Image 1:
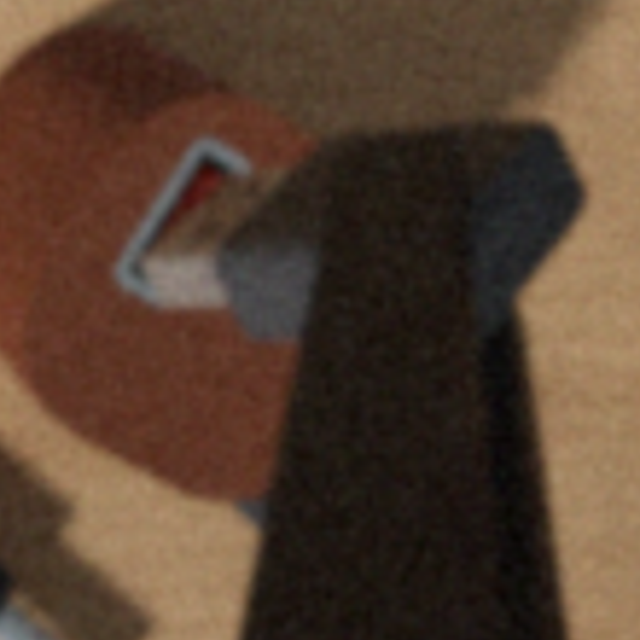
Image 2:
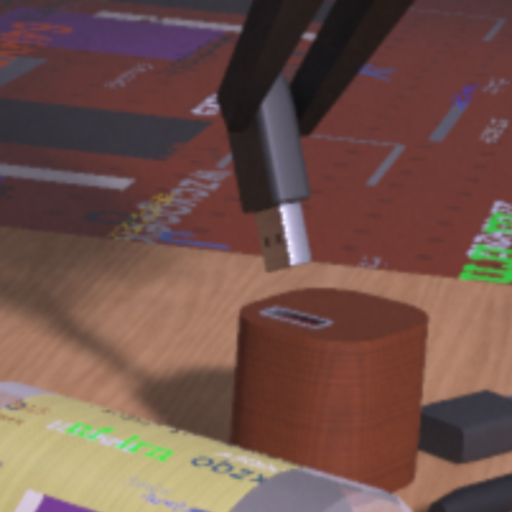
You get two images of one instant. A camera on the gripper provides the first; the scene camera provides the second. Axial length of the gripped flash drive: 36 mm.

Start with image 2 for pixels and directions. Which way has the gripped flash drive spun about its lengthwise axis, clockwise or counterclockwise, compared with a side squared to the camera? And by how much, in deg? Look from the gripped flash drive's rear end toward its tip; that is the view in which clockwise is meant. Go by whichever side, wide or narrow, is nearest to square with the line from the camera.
26° counterclockwise

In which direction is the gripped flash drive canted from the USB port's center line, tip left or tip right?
right

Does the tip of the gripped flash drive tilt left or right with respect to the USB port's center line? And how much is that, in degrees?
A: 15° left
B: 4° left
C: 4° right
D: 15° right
D

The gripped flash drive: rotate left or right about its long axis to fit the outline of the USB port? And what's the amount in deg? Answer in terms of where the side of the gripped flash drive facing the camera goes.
28° right

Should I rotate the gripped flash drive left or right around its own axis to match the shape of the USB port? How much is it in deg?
28° right

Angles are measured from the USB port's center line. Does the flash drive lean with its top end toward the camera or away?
away

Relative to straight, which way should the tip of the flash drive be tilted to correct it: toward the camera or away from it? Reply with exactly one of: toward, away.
away

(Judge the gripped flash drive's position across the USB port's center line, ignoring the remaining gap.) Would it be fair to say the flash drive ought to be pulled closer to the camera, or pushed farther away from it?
pushed

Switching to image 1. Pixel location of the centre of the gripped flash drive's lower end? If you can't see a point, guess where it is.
(197, 237)

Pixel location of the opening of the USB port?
(184, 221)

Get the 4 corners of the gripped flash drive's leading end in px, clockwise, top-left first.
(137, 261), (231, 170), (254, 215), (161, 308)

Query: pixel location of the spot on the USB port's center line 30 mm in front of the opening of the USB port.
(337, 336)

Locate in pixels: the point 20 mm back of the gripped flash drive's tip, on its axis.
(360, 230)

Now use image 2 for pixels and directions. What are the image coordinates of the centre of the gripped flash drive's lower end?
(288, 267)

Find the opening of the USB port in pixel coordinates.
(296, 317)

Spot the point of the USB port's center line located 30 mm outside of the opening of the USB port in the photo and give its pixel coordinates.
(307, 167)

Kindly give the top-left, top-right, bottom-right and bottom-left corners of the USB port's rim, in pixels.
(263, 313), (277, 308), (328, 322), (315, 326)

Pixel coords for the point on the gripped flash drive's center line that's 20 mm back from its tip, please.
(269, 165)

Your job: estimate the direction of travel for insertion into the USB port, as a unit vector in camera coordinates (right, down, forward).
[-0.08, 0.99, 0.15]

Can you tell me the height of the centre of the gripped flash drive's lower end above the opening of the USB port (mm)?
11

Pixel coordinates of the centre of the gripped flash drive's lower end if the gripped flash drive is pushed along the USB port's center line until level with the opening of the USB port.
(284, 321)

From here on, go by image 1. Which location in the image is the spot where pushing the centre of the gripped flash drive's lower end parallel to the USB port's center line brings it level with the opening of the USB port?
(150, 201)

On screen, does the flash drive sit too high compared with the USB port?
Yes

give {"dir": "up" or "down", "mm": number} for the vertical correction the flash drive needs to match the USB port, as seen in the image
{"dir": "down", "mm": 2}

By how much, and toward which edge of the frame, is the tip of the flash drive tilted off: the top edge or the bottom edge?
14° toward the bottom edge

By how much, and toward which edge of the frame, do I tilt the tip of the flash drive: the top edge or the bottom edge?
14° toward the top edge
